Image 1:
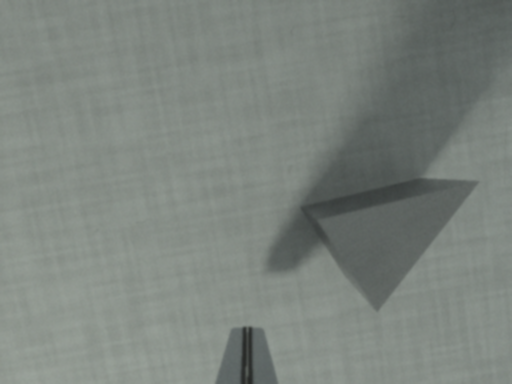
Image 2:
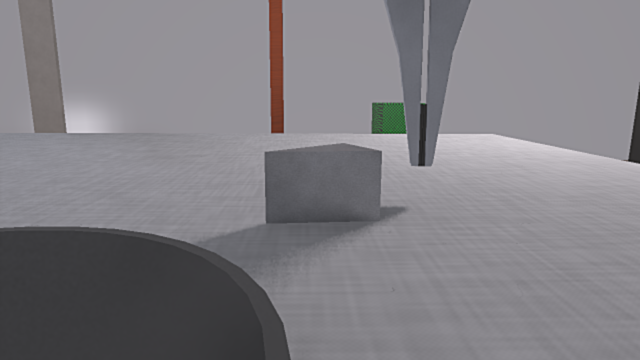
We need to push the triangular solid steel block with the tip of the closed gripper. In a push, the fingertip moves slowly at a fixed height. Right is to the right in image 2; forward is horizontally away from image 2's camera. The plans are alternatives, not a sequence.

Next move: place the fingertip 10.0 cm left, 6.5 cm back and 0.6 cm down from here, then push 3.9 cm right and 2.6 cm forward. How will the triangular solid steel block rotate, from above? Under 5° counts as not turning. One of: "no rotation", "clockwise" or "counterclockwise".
clockwise

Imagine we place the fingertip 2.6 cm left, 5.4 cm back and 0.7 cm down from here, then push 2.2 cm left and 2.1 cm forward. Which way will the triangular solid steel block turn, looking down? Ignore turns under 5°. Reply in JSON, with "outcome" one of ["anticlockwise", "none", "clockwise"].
{"outcome": "anticlockwise"}

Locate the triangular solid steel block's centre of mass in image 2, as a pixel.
[330, 182]

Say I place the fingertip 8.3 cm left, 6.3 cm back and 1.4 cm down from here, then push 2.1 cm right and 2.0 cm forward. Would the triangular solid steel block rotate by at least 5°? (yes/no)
yes

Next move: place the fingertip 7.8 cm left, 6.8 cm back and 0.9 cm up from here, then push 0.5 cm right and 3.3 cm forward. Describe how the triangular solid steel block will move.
It slides, and turns clockwise by about 25° (seen from above).

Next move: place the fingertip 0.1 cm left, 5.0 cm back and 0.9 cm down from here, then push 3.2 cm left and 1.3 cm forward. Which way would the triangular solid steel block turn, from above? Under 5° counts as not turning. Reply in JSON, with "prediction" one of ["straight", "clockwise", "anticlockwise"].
{"prediction": "straight"}

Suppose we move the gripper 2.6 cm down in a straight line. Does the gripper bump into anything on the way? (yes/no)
yes

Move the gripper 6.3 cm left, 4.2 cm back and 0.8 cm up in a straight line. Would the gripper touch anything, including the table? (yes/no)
yes

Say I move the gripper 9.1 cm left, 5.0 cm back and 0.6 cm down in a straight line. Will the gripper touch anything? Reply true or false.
true
